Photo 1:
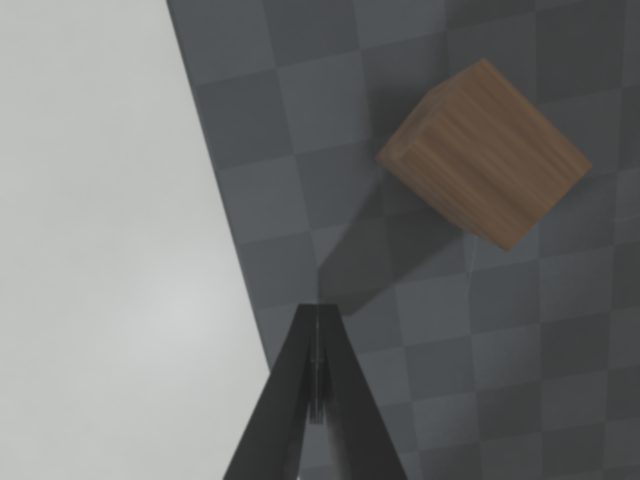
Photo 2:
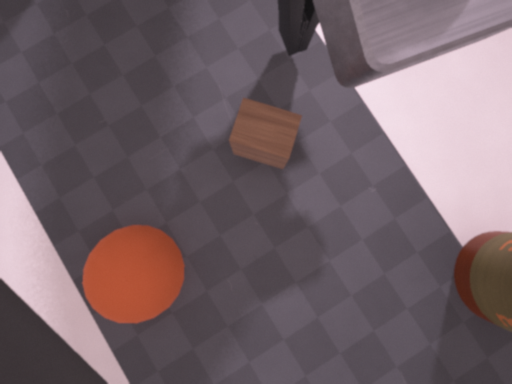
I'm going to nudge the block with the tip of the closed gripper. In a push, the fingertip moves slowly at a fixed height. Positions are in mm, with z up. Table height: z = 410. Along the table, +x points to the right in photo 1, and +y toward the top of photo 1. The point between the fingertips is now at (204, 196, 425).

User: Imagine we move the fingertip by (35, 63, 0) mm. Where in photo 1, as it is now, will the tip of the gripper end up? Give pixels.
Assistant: (431, 146)

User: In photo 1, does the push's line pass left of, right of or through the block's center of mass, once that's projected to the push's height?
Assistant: Left of it

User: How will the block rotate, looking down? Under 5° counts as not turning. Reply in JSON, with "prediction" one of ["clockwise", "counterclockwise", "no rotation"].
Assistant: {"prediction": "clockwise"}

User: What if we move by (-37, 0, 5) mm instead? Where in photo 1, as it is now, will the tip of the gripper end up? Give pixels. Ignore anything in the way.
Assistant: (209, 337)

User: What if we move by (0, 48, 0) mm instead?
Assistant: (317, 194)
